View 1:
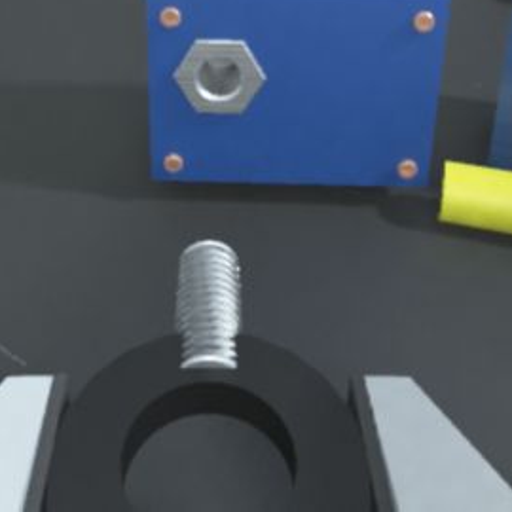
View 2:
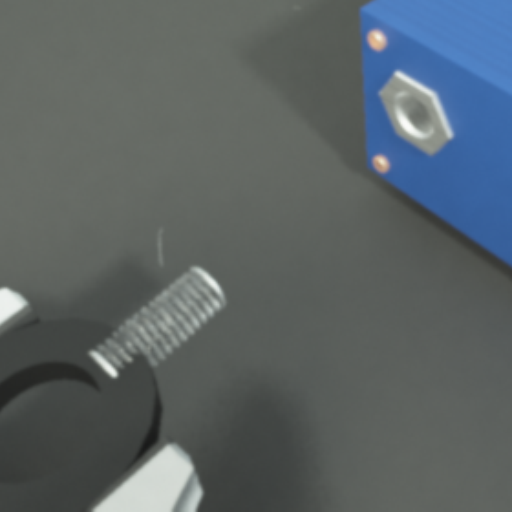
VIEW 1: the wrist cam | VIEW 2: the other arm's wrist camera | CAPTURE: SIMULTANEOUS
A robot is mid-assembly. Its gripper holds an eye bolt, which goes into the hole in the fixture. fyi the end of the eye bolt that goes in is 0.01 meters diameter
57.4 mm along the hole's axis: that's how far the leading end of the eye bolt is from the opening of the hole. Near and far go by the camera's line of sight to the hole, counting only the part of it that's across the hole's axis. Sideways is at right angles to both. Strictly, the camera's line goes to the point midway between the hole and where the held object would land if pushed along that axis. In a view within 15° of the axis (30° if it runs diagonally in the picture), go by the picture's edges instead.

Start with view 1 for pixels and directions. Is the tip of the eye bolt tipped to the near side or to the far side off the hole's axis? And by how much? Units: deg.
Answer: 1° to the near side
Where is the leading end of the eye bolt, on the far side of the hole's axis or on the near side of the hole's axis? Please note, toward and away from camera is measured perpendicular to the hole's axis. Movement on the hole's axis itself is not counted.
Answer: far side
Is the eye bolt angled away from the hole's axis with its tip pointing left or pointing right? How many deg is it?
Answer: 3° left
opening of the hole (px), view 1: x=219, y=78
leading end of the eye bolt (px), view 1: x=208, y=263
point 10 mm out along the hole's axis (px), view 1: x=217, y=99
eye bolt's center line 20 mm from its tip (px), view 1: x=208, y=364
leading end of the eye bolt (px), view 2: x=209, y=286
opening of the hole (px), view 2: x=413, y=115
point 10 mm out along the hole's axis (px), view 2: x=382, y=138
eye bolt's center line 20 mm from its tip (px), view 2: x=120, y=360
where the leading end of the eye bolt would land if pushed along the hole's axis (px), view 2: x=413, y=130
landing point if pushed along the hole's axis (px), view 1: x=219, y=95
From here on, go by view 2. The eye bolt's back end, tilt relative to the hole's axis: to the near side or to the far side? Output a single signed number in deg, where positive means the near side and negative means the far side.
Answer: 0
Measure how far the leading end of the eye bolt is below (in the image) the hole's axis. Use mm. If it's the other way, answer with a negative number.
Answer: 2.7
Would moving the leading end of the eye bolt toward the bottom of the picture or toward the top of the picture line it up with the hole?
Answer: up
